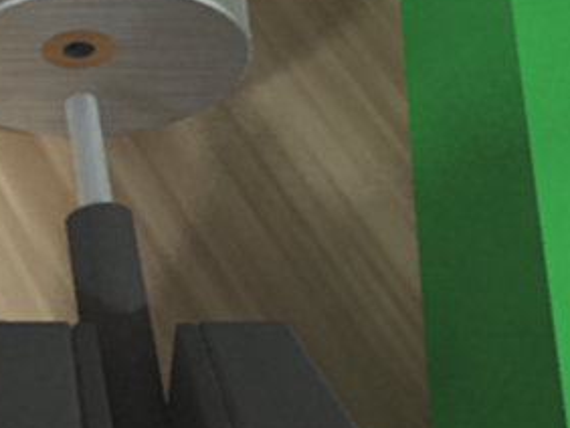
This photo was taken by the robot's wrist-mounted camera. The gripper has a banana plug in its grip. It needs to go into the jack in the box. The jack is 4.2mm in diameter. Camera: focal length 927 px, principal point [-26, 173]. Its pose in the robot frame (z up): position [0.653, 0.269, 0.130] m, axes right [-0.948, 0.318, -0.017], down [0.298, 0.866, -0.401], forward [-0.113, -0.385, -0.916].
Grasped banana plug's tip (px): [79, 99]
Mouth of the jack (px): [78, 49]
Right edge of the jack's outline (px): [95, 48]
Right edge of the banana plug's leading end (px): [90, 97]
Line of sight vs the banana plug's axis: 54.6°

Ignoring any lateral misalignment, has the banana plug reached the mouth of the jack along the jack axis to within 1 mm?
No
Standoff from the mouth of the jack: 3.9 mm
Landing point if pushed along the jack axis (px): [78, 73]

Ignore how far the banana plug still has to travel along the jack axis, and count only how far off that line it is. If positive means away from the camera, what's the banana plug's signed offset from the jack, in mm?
+6.0 mm

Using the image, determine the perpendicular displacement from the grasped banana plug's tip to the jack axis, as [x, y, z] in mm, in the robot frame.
[0.5, -0.2, 6.0]

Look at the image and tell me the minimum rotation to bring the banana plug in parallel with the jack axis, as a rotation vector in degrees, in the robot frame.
[-8, 3, -4]

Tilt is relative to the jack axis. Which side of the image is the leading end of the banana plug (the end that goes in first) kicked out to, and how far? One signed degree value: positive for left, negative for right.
5.2°

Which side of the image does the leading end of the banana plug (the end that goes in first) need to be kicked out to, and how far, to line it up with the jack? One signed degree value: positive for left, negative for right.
-5.2°

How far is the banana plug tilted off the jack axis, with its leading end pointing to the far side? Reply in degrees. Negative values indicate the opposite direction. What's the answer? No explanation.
7.5

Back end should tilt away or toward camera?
away

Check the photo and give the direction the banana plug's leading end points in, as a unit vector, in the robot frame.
[-0.25, -0.96, -0.14]

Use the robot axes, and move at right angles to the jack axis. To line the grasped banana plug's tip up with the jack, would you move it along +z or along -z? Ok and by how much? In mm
6.0 mm +z
